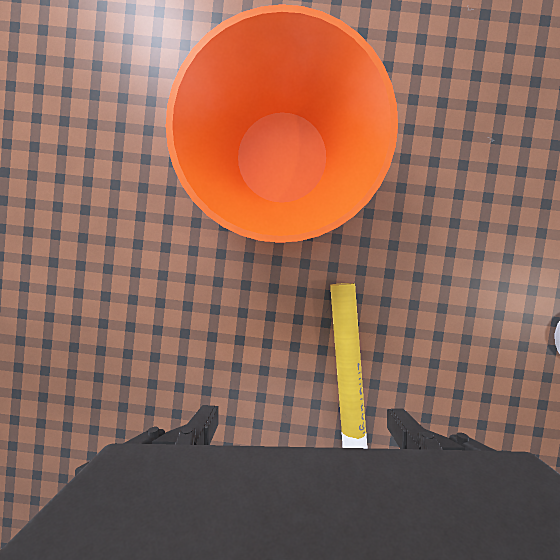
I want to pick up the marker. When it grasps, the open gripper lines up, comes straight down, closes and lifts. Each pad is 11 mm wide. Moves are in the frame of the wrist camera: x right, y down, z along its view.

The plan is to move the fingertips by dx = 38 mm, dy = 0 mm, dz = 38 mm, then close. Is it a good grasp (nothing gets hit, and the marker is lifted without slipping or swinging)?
Yes
